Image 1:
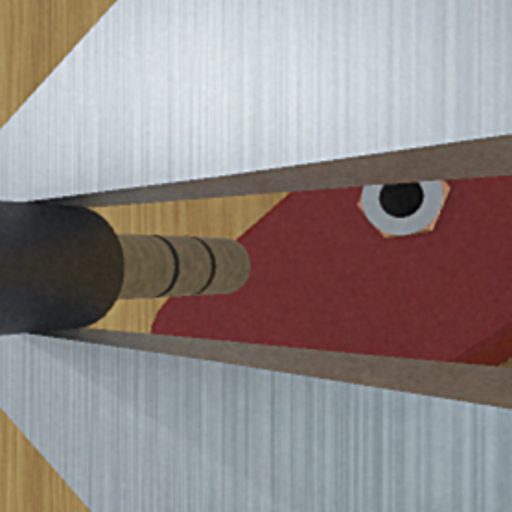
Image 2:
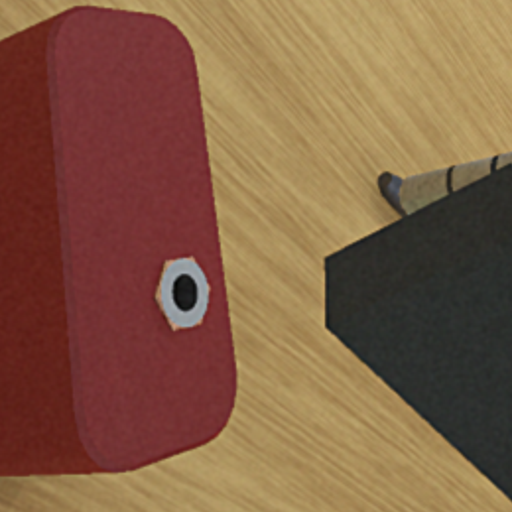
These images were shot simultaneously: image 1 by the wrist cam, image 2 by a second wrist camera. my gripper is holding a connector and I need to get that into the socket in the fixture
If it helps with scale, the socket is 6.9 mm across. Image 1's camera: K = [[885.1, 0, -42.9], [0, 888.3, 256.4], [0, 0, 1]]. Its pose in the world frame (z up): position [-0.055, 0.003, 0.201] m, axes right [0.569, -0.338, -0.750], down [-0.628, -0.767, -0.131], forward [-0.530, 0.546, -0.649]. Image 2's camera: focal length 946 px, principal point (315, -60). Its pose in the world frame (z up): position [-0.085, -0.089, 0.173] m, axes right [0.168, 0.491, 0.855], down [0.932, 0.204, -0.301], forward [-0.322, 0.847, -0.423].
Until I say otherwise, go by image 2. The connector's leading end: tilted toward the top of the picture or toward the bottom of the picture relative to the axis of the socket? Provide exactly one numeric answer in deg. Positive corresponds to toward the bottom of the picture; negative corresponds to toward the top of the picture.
0

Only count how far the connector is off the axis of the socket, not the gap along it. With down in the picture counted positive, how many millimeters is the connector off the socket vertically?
-7.9 mm

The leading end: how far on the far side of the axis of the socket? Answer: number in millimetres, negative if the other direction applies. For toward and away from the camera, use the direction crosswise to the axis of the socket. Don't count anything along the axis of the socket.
-8.5

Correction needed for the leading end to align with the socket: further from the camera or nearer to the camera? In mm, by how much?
Further, 8.5 mm
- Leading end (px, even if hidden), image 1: (227, 265)
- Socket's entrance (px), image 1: (401, 196)
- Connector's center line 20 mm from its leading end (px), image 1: (132, 266)
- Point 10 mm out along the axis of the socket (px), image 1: (380, 192)
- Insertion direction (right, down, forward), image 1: [0.69, 0.01, 0.72]
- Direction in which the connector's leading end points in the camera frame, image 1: [0.69, 0.00, 0.73]
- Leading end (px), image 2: (407, 198)
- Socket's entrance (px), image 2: (185, 292)
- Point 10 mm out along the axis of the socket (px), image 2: (222, 285)
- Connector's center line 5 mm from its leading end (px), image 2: (435, 192)
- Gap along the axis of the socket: 59.2 mm
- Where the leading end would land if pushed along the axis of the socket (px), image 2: (146, 255)
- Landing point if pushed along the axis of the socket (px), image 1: (397, 268)
